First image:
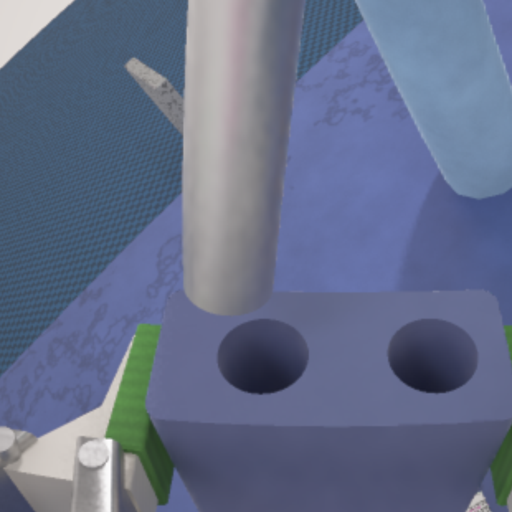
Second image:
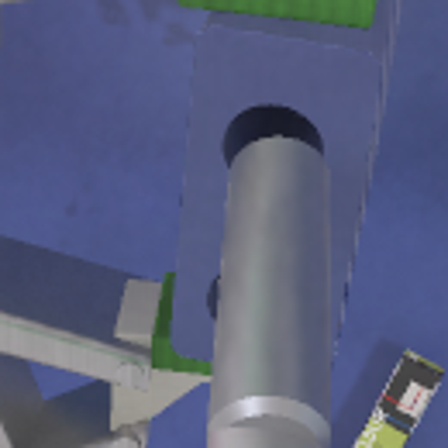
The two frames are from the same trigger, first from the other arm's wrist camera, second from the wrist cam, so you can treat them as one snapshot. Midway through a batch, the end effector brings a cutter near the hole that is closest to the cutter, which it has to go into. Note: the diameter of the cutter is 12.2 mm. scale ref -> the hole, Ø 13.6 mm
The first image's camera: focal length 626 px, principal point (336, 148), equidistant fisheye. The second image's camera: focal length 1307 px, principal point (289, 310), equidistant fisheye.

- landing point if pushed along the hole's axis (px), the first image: (237, 341)
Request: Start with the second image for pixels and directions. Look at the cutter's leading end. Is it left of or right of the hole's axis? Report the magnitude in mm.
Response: right, 1.6 mm
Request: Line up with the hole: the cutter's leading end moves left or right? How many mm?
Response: left, 1.6 mm
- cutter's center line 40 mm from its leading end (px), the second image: (269, 416)
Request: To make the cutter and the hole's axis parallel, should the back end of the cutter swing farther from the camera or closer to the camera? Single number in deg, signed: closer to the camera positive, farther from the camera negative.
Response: +6
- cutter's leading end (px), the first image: (228, 290)
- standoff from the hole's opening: 12.1 mm
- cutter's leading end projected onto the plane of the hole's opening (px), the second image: (294, 127)
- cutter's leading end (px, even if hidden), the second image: (279, 171)
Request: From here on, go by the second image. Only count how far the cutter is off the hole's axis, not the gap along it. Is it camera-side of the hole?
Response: Yes.
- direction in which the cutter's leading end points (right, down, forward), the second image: [0.02, -0.68, 0.73]
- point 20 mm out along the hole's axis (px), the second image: (245, 228)
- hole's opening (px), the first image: (262, 355)
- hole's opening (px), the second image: (273, 150)
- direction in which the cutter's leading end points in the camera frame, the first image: [-0.13, 0.87, 0.48]
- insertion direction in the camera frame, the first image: [-0.01, 0.79, 0.61]
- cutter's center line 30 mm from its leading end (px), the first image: (239, 86)
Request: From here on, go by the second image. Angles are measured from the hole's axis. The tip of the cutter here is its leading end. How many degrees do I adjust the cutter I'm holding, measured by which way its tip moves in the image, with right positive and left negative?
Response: 10°
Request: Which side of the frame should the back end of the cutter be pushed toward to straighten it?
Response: Left
